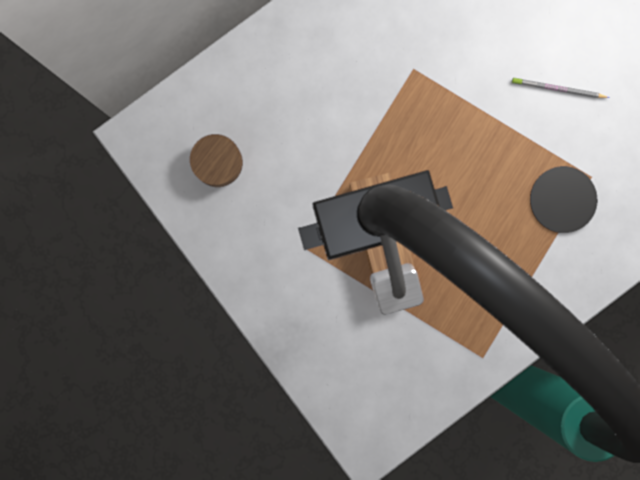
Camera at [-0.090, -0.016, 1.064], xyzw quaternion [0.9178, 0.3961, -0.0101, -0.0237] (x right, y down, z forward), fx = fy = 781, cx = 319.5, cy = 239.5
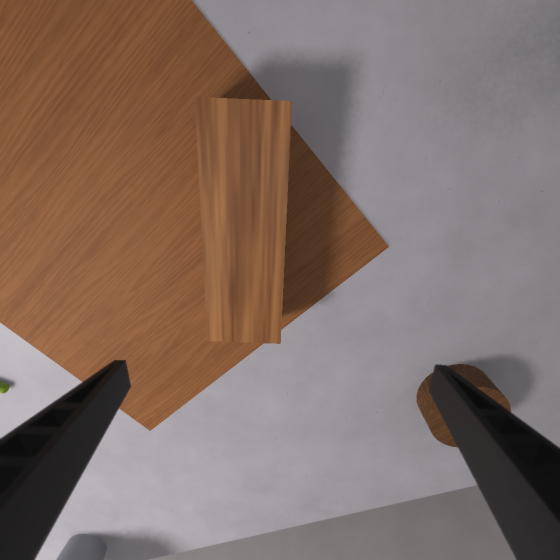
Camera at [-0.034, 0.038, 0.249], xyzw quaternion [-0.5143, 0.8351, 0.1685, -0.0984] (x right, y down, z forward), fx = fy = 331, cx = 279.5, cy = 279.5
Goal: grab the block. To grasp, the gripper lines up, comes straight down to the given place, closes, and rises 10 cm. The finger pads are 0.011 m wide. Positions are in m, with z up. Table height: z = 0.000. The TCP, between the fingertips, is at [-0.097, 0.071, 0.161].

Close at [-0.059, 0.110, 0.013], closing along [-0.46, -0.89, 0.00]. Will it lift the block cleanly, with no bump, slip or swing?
No
